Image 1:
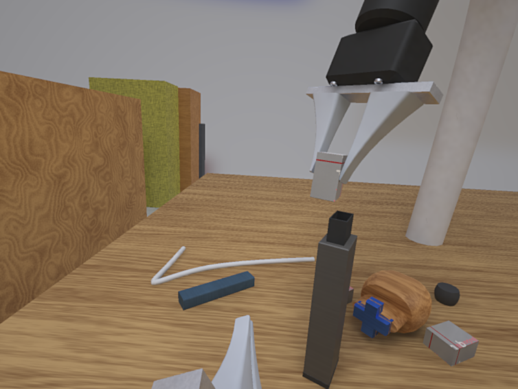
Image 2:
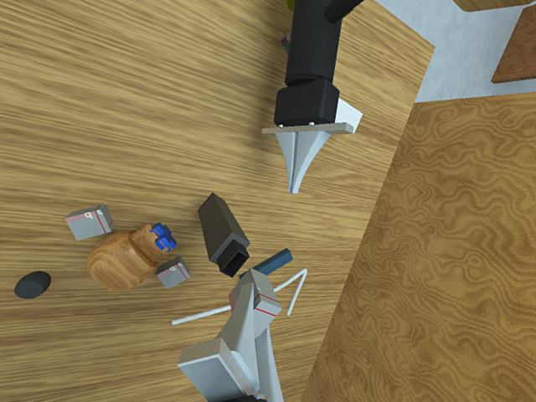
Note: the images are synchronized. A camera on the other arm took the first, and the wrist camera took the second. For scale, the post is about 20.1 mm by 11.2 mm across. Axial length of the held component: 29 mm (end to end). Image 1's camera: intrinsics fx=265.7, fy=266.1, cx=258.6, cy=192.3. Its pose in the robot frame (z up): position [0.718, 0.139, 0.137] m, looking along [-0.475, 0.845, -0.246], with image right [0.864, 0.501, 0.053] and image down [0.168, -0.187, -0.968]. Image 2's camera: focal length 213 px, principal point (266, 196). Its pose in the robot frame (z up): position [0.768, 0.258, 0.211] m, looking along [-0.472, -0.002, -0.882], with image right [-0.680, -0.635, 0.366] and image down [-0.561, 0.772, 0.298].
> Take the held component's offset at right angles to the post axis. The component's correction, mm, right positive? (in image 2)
-2.6 mm

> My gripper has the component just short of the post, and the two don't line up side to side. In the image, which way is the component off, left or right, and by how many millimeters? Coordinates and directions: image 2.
Right, 2.6 mm

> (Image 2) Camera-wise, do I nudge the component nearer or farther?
nearer

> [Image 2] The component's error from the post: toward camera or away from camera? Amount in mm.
Away from camera, 13.7 mm.

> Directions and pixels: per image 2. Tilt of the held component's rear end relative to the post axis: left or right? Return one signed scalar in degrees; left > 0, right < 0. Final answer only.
5

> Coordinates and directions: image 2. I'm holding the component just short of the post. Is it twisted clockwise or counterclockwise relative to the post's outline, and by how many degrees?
Counterclockwise, 4 degrees.

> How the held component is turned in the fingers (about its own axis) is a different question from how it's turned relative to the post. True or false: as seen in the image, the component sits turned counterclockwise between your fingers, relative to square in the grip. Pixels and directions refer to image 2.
True

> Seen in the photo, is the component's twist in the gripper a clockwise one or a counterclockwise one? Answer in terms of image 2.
It's a counterclockwise twist.

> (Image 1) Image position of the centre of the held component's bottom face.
(325, 196)

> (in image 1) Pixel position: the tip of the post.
(341, 215)

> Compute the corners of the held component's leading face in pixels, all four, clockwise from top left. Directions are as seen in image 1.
(309, 197), (318, 192), (340, 196), (334, 202)

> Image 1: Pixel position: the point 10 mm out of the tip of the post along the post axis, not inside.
(343, 201)

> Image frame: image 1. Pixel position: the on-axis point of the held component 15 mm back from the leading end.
(329, 174)

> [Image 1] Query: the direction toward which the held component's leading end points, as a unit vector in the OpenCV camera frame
[-0.12, 0.97, 0.20]

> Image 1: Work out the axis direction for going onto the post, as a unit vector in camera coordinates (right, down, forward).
[-0.05, 0.97, 0.25]

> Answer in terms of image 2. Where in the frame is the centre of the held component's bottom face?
(248, 284)

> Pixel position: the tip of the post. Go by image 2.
(235, 264)

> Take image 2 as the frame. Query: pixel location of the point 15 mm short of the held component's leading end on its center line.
(253, 301)

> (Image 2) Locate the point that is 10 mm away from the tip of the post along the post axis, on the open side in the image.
(238, 272)

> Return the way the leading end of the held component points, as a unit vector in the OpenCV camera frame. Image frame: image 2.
[-0.29, -0.33, 0.90]

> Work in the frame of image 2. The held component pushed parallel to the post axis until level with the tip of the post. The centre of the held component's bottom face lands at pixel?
(244, 276)

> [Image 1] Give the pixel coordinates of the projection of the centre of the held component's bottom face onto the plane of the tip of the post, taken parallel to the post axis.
(324, 210)

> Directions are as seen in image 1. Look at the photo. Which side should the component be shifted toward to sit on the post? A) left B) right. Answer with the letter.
B

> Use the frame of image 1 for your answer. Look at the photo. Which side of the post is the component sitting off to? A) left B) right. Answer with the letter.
A

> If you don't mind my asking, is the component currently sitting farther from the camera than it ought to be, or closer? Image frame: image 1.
farther

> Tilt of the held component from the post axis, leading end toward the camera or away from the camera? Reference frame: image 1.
toward
